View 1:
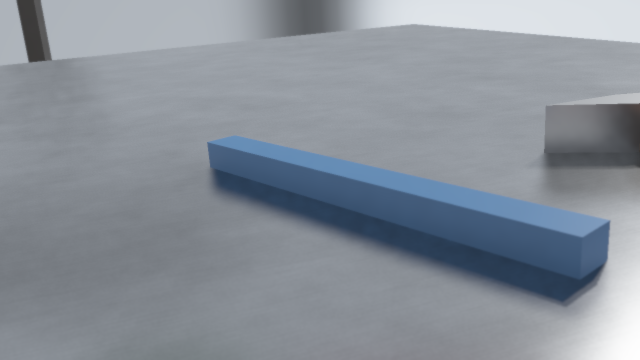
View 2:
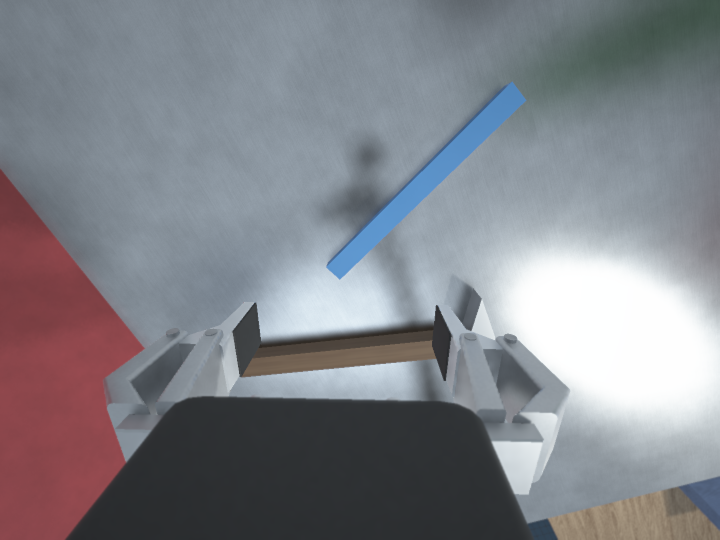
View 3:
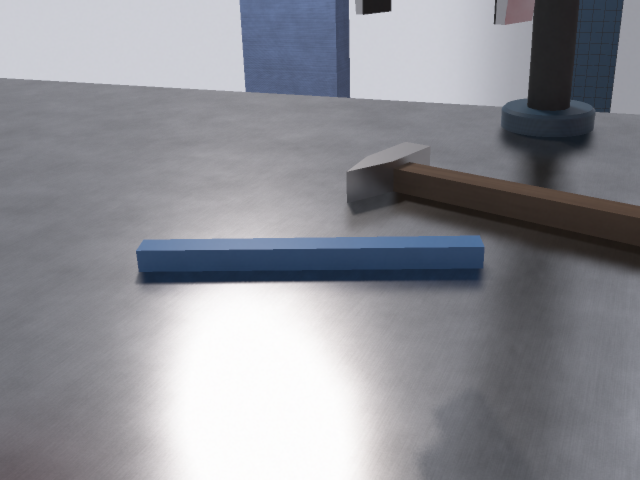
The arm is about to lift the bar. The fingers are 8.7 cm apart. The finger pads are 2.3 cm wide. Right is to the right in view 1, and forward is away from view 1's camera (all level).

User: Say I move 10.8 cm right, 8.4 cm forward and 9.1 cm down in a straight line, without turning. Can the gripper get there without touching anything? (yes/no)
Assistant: yes
